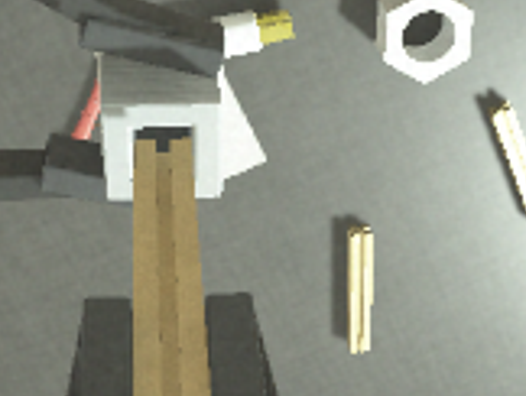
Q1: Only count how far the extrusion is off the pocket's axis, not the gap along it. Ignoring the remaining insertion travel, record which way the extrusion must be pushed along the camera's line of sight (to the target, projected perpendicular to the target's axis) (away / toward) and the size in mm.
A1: Away, 4 mm
